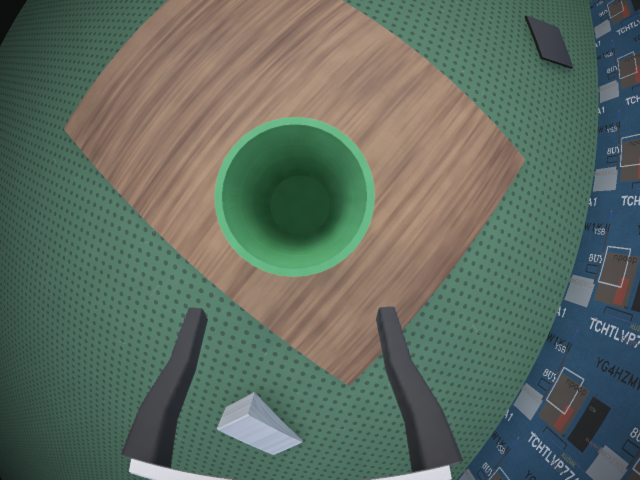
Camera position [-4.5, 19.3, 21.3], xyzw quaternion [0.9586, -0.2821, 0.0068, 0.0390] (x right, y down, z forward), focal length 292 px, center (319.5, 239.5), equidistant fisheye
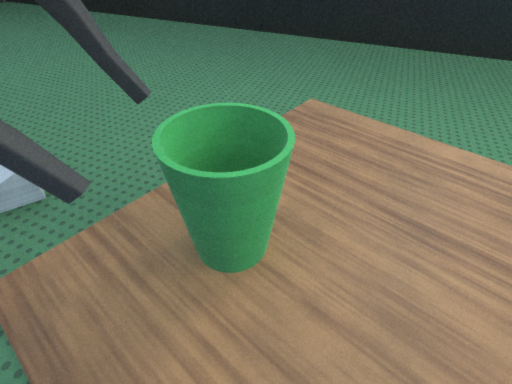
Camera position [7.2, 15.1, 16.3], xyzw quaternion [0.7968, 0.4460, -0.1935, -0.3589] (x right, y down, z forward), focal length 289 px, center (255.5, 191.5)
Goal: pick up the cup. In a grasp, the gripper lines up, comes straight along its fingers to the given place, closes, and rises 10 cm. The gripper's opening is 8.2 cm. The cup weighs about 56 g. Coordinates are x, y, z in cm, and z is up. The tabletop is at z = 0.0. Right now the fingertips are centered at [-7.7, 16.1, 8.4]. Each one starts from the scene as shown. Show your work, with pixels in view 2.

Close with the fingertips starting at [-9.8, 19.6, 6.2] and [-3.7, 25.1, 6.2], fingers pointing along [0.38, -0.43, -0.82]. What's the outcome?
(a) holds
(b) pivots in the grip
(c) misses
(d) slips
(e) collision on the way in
Open fingertips: [177, 134] and [299, 156]
Their height above the table: 6.2 cm
Way in: clear.
The fingers overlap it by 1.9 cm from their tips.
They meet a corner or a slope.
That's too steep for friction to hold.
Answer: d

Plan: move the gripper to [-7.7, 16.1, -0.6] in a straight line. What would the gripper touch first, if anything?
Path of the gripper's tip: [119, 135] to [156, 242]
Height above the table: 8.4 cm to -0.6 cm
After 8.2 cm, a finger hits the table at [129, 293].
Answer: The table

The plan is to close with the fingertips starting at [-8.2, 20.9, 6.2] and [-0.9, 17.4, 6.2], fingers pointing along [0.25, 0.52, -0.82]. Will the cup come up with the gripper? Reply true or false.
Open fingertips: [205, 140] and [201, 239]
Their height above the table: 6.2 cm
Way in: clear.
The fingers overlap it by 3.4 cm from their tips.
Width at the pads: 6.0 cm
Once gripped, the pads press on it about 20° from head-on.
Weight: about 56 g
Center of mass: [229, 199]
The pads can hold that.
Answer: true

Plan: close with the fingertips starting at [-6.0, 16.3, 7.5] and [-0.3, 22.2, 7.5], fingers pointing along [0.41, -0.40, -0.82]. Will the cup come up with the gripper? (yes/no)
Open fingertips: [136, 164] and [298, 188]
Their height above the table: 7.5 cm
Way in: clear.
The fingers overlap it by 1.9 cm from their tips.
Width at the pads: 6.8 cm
Once gripped, the pads press on it about 10° from head-on.
Weight: about 56 g
Center of mass: [229, 199]
The pads can hold that.
Answer: yes

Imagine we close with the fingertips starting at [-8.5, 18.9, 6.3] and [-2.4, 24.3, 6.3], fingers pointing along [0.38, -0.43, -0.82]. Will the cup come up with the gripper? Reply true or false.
Open fingertips: [173, 145] and [303, 169]
Their height above the table: 6.3 cm
Way in: clear.
The fingers overlap it by 3.2 cm from their tips.
Width at the pads: 6.0 cm
Once gripped, the pads press on it about 20° from head-on.
Weight: about 56 g
Center of mass: [229, 199]
The pads can hold that.
Answer: true
